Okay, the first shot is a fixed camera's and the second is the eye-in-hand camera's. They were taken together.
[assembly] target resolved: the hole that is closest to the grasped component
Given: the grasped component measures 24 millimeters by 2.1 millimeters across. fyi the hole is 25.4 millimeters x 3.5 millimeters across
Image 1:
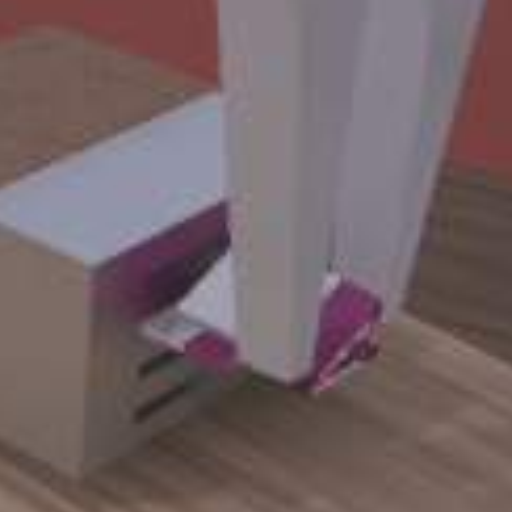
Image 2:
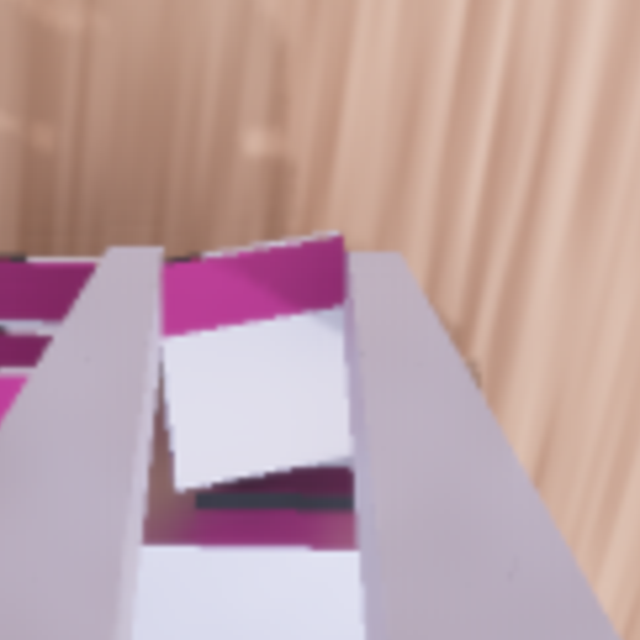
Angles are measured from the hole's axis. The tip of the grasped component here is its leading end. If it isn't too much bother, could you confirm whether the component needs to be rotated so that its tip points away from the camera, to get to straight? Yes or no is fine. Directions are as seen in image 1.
Yes
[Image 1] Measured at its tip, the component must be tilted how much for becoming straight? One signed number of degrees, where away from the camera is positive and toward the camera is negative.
+7°
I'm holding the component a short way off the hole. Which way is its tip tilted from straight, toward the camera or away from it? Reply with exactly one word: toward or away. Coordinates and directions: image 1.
toward
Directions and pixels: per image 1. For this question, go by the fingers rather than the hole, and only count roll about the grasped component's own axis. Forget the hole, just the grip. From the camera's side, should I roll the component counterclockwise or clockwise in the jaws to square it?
clockwise
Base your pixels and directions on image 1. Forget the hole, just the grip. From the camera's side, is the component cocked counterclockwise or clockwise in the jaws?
counterclockwise
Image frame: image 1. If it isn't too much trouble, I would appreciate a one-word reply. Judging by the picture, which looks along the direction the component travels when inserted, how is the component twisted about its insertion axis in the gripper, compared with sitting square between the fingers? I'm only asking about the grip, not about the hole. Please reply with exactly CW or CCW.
CCW
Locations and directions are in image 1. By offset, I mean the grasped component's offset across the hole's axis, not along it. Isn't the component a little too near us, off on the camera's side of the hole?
No
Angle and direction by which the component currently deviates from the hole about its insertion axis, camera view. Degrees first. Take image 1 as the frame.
16° counterclockwise
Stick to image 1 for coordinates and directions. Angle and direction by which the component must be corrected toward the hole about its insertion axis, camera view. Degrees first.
16° clockwise
